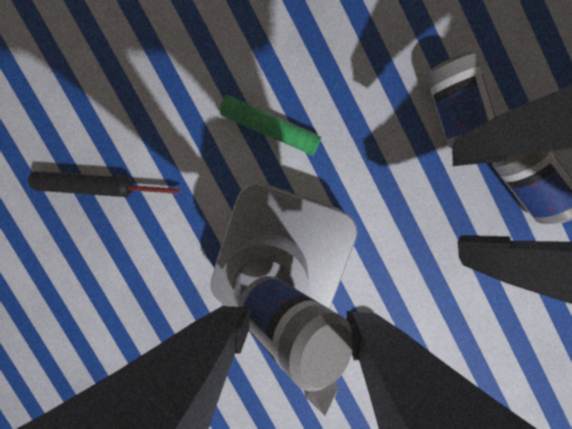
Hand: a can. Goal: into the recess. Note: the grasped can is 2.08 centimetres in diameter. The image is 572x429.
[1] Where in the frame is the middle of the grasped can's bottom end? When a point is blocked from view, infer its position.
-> [262, 302]

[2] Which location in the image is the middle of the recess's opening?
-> [263, 289]

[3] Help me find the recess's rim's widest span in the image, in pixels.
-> 60

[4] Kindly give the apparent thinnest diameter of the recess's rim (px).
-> 57

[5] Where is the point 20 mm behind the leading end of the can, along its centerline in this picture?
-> [289, 324]

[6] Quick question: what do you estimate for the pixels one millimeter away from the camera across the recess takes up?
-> 2.4

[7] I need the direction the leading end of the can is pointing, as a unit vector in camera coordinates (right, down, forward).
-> [-0.50, -0.09, 0.86]

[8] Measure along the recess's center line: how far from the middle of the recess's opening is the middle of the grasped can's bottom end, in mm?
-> 5.7 mm

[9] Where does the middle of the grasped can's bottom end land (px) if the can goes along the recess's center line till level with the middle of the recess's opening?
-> [264, 296]

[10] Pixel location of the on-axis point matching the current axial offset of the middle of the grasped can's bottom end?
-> [261, 295]

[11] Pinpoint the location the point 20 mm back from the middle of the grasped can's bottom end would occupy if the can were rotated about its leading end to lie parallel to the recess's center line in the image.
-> [253, 328]

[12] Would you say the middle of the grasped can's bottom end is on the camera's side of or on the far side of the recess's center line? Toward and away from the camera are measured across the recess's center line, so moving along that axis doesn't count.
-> far side

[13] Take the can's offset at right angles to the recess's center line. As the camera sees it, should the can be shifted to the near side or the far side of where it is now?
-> the near side

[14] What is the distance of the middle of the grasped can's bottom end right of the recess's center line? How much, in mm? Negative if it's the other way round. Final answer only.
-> 1.2

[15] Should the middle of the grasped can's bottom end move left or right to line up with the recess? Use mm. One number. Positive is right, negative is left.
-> -1.2

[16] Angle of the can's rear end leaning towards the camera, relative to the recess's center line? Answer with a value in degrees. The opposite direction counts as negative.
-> 12

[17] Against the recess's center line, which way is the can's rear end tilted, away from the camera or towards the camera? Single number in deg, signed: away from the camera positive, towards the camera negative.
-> -12
